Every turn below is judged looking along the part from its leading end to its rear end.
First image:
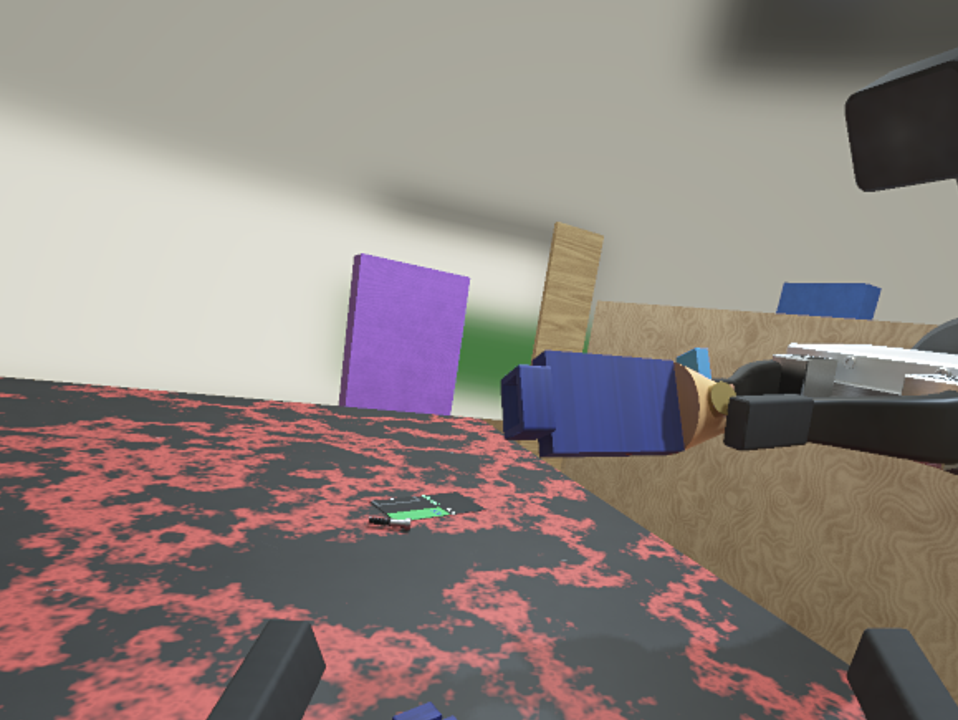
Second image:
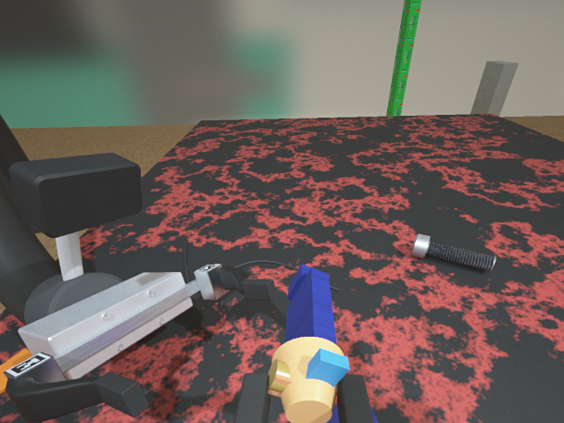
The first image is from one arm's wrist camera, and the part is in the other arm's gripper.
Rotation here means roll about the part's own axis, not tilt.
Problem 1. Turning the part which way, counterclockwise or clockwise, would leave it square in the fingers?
Clockwise
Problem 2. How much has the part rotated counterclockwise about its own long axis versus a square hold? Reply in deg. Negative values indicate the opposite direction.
26
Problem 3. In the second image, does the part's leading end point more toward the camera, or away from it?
Away
